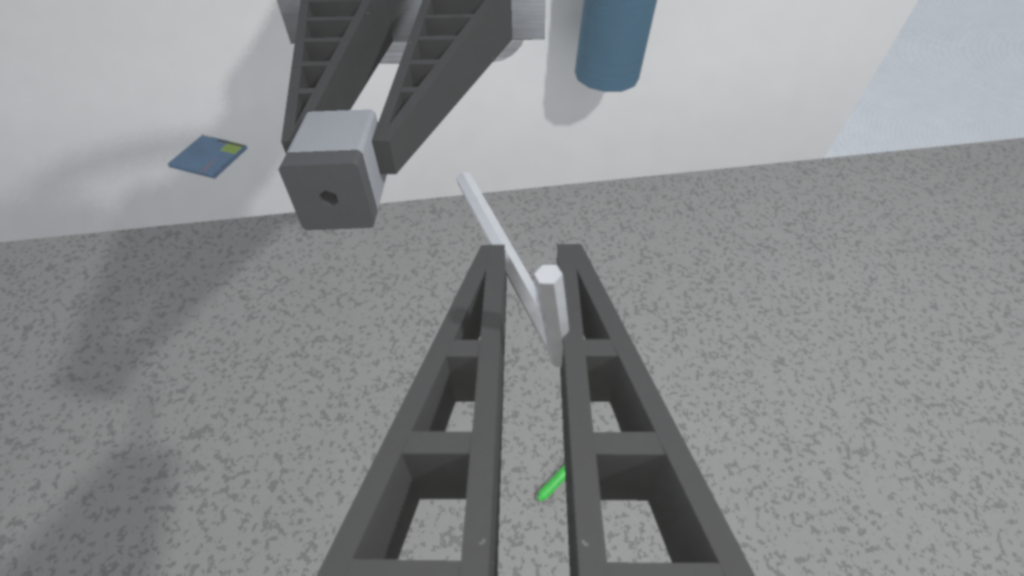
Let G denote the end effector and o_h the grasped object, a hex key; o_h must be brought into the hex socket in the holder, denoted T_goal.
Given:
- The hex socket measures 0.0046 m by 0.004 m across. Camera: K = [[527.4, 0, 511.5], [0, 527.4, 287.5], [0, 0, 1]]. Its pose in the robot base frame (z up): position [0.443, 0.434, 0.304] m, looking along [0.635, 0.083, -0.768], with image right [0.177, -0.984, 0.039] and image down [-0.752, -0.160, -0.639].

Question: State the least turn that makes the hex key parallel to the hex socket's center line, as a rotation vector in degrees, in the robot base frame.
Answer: [-1, -2, -19]
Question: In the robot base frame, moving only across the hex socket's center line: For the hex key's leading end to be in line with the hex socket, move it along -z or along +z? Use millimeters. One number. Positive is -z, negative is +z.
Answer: 6.6
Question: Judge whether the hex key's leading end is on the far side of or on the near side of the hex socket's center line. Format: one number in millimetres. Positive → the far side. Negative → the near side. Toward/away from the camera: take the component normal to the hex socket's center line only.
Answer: -15.3
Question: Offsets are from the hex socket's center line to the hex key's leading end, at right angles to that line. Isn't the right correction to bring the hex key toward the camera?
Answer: No
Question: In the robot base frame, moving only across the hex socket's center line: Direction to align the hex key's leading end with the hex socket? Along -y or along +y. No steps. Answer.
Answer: +y
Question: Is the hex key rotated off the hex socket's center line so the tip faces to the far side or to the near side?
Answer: Far side
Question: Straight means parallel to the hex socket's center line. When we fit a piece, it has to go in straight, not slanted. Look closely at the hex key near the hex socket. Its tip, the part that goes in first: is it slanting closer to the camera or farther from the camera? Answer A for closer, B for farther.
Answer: B
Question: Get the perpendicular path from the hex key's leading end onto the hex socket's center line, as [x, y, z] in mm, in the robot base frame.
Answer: [-6.4, 29.8, -6.6]
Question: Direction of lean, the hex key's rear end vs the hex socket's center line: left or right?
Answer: Right
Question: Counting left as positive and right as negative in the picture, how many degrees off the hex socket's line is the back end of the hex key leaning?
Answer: -18°
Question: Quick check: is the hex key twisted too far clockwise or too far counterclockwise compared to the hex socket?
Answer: counterclockwise
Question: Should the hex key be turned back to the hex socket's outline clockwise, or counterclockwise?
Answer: clockwise
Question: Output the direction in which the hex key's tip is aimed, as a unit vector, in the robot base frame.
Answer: [0.86, 0.51, -0.09]
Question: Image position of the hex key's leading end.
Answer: (463, 178)
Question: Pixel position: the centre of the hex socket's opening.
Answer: (328, 198)
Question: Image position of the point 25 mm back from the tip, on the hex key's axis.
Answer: (502, 249)
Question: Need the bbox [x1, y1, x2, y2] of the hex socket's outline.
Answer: [318, 190, 338, 206]
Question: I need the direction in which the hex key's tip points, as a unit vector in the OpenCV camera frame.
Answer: [-0.35, -0.66, 0.66]
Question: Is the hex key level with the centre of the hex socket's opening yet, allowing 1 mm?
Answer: Yes
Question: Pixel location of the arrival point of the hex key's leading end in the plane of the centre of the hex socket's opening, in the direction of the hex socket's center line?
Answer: (463, 176)
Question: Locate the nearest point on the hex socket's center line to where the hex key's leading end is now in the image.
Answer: (328, 200)
